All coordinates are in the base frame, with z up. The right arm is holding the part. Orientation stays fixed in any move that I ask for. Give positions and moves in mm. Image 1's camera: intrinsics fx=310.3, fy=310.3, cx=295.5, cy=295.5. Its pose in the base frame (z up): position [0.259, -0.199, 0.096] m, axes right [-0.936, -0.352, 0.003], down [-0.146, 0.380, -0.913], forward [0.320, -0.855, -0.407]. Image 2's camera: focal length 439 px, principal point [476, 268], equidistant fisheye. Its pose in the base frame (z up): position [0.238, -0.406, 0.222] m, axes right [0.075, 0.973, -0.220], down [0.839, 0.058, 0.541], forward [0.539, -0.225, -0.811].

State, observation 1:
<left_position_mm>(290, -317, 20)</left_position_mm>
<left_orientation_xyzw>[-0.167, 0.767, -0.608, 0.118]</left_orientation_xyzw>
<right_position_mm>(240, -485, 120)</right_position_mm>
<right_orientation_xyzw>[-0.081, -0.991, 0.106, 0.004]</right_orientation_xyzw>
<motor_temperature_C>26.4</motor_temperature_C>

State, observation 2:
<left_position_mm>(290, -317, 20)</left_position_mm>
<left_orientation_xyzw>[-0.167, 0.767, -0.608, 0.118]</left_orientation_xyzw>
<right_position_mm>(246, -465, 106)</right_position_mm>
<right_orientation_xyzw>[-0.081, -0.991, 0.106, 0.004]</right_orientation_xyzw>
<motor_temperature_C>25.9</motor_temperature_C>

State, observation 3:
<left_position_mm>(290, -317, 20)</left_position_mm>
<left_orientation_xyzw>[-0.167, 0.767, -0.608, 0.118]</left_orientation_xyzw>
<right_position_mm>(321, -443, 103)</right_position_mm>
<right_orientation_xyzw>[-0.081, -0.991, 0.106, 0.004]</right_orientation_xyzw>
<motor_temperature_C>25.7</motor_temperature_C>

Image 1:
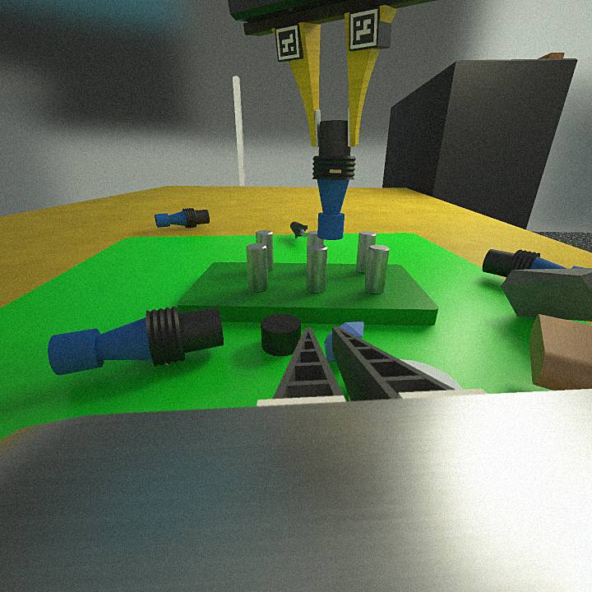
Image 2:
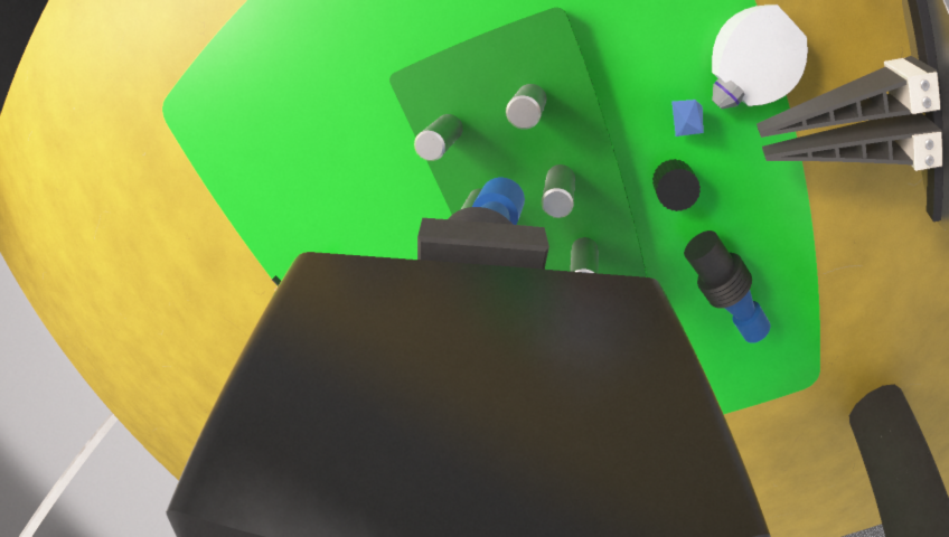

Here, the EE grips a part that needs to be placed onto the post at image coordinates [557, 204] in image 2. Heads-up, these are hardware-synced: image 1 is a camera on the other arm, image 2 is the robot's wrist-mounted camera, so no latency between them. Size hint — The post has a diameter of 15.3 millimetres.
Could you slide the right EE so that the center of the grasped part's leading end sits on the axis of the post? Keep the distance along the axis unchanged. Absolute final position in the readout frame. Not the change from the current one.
(324, -418, 103)
